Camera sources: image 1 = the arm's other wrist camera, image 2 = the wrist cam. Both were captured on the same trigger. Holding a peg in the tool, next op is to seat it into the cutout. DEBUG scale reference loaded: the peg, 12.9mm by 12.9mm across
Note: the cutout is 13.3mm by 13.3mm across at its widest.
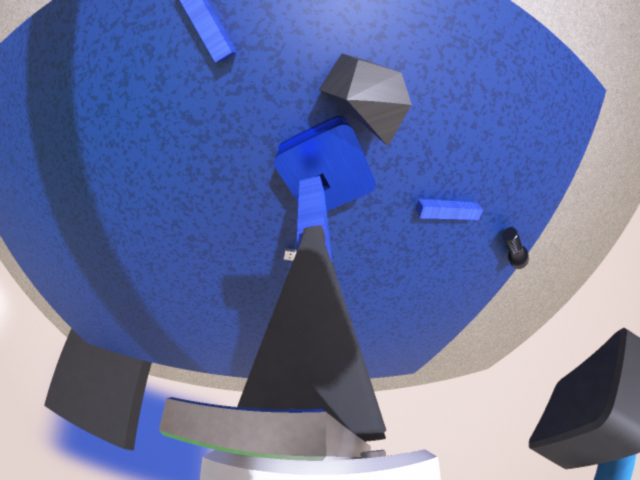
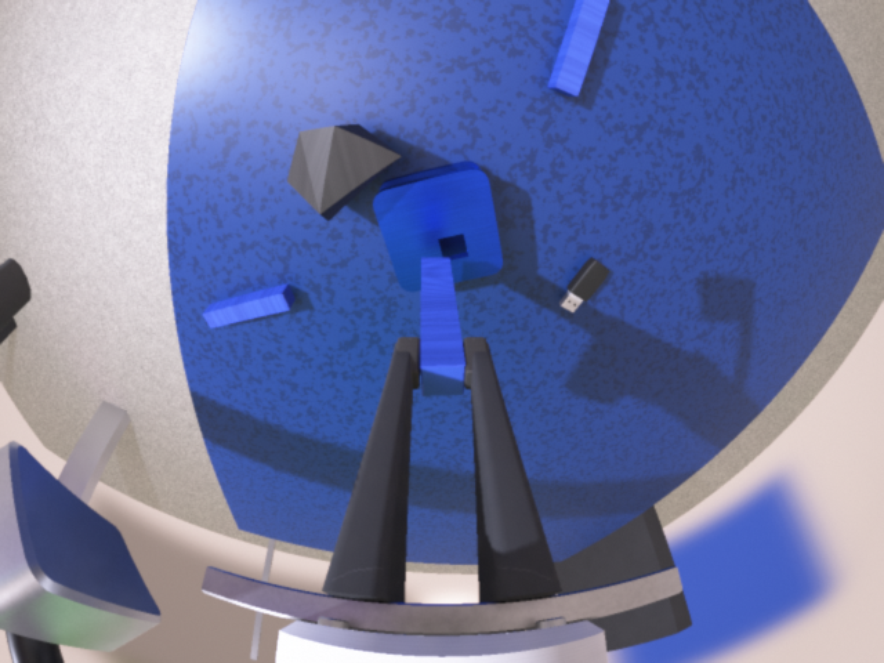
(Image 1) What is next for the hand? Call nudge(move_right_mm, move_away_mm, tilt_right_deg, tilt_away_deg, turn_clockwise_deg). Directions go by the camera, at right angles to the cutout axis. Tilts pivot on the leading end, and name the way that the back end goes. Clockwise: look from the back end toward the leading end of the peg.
nudge(4.4, 9.0, 0, 0, -13)
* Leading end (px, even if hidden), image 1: x=312, y=186
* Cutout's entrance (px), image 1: x=318, y=184
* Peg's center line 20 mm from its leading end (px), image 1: x=312, y=203
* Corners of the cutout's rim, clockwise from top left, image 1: x=306, y=180, x=322, y=173, x=330, y=187, x=314, y=195
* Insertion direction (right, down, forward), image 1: [-0.05, -0.66, 0.75]
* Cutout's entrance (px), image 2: x=453, y=247
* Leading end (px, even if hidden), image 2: x=435, y=269
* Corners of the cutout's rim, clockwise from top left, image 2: x=437, y=239, x=463, y=233, x=468, y=256, x=443, y=262
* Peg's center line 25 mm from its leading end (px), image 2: x=437, y=297
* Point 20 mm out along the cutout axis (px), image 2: x=456, y=265
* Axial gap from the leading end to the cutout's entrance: 18.9 mm
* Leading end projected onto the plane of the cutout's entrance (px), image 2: x=434, y=253
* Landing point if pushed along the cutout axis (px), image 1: x=311, y=173
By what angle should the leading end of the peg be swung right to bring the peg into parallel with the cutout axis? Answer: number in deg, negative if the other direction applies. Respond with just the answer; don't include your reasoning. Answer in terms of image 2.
0
